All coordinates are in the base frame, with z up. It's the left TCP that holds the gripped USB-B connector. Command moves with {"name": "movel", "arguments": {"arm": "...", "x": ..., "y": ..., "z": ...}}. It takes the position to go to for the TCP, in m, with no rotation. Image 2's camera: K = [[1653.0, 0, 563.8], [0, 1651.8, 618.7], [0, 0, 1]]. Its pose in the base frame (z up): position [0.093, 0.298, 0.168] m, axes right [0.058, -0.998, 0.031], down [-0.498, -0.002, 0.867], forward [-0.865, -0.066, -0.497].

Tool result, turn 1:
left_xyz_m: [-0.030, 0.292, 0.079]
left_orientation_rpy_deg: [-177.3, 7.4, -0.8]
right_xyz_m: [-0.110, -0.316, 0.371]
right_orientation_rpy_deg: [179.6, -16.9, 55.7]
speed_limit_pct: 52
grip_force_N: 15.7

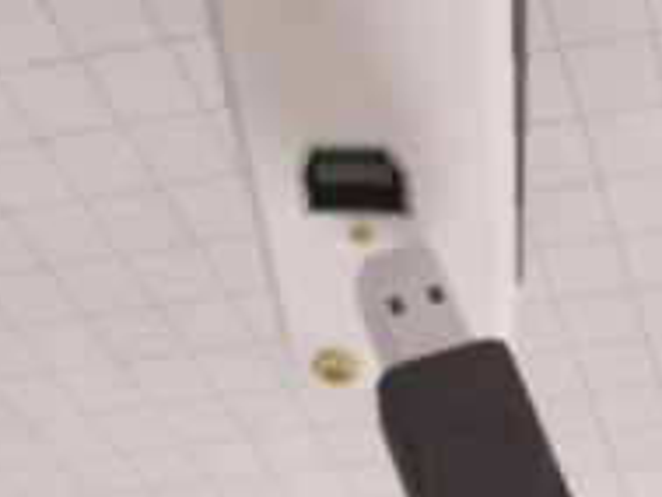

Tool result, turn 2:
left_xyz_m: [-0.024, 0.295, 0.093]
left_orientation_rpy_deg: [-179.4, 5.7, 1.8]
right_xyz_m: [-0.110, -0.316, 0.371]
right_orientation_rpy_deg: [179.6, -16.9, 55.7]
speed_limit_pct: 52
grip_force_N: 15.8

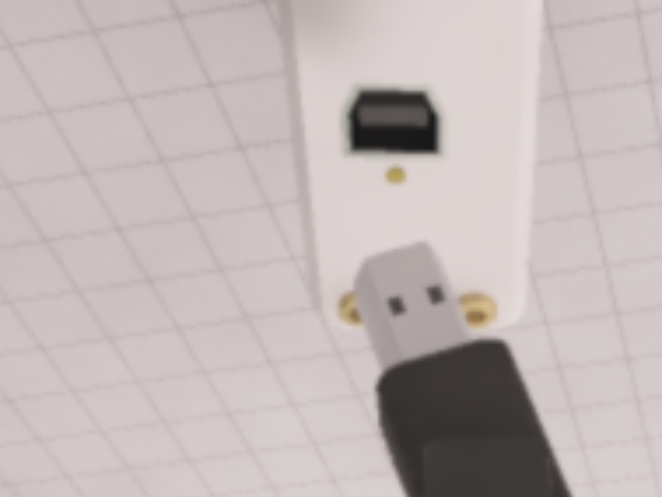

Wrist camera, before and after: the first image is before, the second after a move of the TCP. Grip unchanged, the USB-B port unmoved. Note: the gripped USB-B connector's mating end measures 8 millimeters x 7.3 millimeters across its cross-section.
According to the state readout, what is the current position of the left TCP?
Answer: [-0.024, 0.295, 0.093]

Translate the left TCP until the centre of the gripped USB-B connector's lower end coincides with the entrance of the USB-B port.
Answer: {"name": "movel", "arguments": {"arm": "left", "x": -0.024, "y": 0.296, "z": 0.075}}

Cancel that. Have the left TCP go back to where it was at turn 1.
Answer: {"name": "movel", "arguments": {"arm": "left", "x": -0.030, "y": 0.292, "z": 0.079}}

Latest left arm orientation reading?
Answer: [-179.4, 5.7, 1.8]
